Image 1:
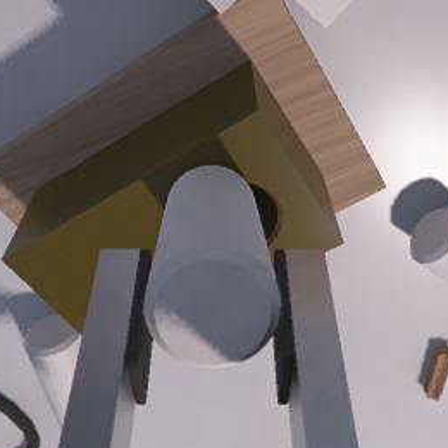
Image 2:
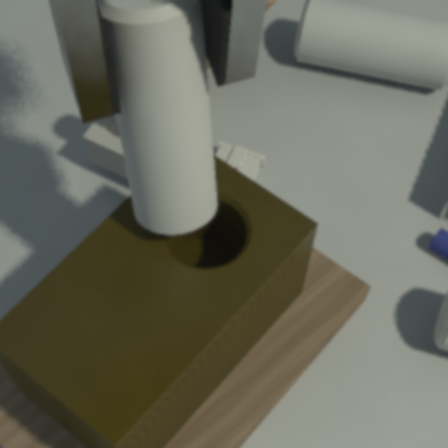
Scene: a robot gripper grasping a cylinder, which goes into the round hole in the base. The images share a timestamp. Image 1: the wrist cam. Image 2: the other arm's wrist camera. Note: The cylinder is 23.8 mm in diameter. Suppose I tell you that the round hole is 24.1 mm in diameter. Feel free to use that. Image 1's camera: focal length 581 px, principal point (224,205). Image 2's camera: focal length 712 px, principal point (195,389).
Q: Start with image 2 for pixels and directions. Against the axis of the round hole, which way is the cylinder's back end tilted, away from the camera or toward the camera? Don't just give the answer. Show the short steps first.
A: Leading end at (176,212)
50 mm back along its center line: (153,40)
If it were straight, that would be at (166,76)
The difference has a component of 43.6 px away from the camera
At about 3.31 px/mm, that's 43.6 / 3.31 = 13.2 mm
Its back end leans asin(13.2 / 50) = 15° that way, so its leading end points toward the camera
Answer: Away
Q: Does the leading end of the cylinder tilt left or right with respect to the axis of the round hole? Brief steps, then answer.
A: Leading end at (176,212)
50 mm back along its center line: (153,40)
If it were straight, that would be at (166,76)
The difference has a component of 11.8 px left
At about 4.38 px/mm, that's 11.8 / 4.38 = 2.7 mm
Its back end leans asin(2.7 / 50) = 3° that way, so its leading end points right
Answer: Right
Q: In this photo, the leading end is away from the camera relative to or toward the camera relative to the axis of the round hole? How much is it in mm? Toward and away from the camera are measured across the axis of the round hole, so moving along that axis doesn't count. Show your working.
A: Image 2: leading end at (176,212), round hole at (205,229)
Image 1: leading end at (211,206), round hole at (235,220)
Let g be the gap along the axis, d the offset away from image 2's camera, and s the offset to the right in image 2
s ≈ -8.2 mm
In image 2 it looks 5.2 mm out along the axis: 0.57 g + 0.82 d + 0.03 s = 5.2
In image 1 it looks -4.2 mm out along the axis: 0.56 g - 0.79 d + 0.26 s = -4.2
Solving: g = 2.9 mm, d = 4.6 mm
Answer: Away, 4.6 mm
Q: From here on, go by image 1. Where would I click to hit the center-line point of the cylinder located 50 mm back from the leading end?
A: (212,285)
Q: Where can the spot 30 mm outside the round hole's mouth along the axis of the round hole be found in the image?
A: (238,291)
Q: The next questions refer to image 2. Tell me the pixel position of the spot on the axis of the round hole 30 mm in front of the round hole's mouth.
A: (204,160)
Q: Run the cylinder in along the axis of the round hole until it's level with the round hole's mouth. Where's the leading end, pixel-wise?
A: (176,217)
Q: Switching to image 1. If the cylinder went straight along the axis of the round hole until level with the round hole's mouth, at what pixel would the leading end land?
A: (211,200)
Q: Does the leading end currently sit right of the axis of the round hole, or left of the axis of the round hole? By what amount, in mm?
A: Left, 6.6 mm
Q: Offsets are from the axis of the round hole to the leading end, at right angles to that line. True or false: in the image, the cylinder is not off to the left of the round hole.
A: False
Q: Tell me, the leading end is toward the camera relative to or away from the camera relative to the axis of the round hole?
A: Toward
